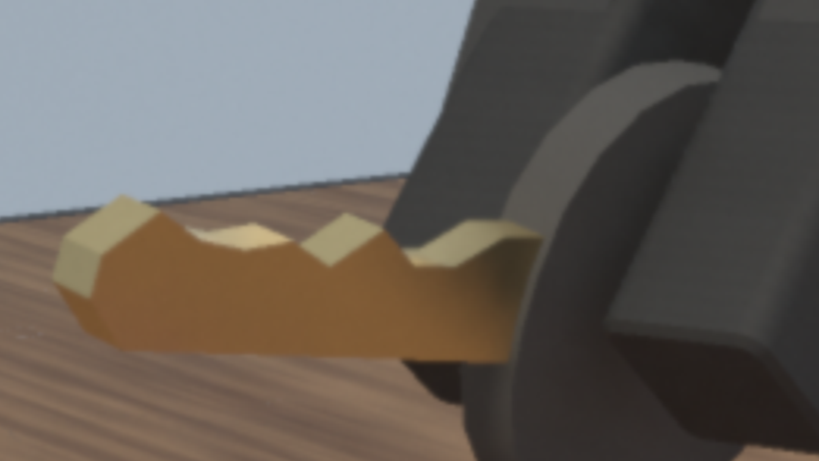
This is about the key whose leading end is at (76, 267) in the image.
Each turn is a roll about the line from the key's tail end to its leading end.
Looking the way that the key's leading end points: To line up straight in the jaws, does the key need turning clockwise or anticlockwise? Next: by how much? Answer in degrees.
Clockwise, 13.7°
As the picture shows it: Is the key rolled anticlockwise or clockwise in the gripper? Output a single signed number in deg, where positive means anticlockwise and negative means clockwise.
-13.7
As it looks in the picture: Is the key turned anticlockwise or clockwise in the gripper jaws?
Clockwise
